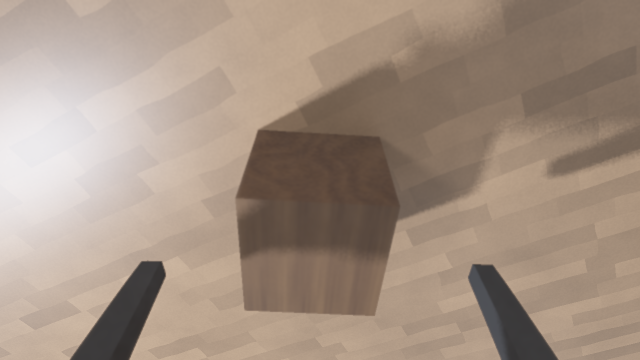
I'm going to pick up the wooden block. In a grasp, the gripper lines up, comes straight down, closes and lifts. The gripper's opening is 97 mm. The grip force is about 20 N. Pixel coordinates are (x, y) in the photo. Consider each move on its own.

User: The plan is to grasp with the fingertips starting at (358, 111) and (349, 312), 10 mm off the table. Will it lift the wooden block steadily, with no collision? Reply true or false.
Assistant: true

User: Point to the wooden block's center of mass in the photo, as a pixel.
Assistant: (314, 220)

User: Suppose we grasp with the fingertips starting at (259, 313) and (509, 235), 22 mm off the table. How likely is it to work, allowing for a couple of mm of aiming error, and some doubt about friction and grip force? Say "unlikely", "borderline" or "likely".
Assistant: unlikely

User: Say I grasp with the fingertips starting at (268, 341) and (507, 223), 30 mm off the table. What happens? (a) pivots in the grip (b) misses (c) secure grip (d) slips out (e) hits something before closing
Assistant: d

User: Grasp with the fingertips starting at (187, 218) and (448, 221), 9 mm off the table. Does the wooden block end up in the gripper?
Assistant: Yes.

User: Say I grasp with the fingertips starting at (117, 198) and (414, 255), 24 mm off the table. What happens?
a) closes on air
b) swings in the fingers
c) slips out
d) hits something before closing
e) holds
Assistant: e

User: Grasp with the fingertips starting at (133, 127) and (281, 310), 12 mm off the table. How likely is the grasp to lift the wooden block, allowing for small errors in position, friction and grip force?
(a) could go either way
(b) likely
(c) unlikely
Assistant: c

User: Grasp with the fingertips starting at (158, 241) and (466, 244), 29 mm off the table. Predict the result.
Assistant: It's held firmly, and lifts cleanly.
